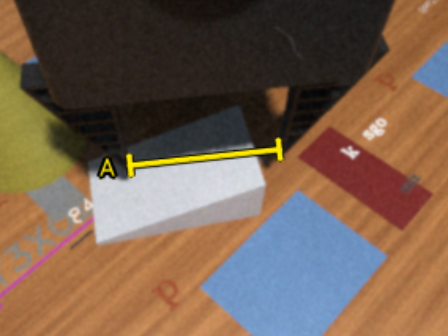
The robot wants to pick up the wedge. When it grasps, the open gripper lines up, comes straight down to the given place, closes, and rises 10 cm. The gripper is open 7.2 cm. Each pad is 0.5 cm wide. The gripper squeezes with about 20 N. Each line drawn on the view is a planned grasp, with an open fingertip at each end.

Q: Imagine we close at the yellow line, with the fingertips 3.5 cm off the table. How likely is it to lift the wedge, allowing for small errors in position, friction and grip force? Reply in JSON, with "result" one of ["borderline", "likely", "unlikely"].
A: {"result": "unlikely"}
